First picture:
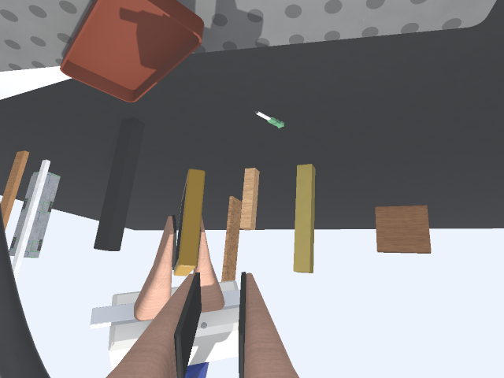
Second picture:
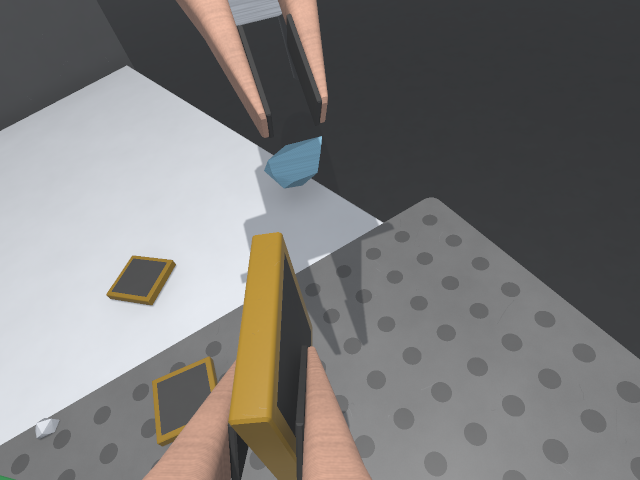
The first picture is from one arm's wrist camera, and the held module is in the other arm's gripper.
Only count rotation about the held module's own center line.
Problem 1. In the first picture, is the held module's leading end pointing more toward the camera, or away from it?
Toward
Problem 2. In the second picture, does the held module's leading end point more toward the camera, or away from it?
Away
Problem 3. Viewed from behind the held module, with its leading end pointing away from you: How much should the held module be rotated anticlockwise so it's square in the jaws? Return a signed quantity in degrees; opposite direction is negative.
-9
